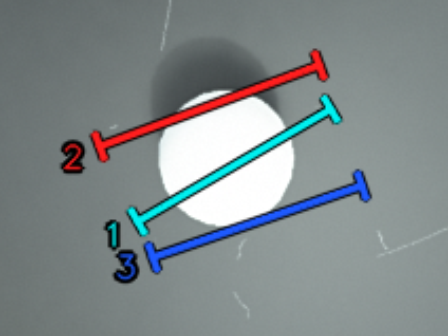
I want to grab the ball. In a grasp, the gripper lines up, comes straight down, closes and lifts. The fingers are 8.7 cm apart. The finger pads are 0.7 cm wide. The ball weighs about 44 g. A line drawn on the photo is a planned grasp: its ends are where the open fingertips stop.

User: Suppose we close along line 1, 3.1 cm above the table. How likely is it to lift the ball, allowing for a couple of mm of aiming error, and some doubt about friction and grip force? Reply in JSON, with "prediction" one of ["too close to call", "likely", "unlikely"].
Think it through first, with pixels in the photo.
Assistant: Open fingertips: (137, 221) and (330, 109)
Way in: clear.
The fingers overlap it by 2.1 cm from their tips.
Width at the pads: 4.9 cm
Once gripped, the pads press on it about 10° from head-on.
Weight: about 44 g
Center of mass: (226, 158), 0.3 cm horizontally from the middle of where it's gripped
The pads can hold that.
Answer: {"prediction": "likely"}
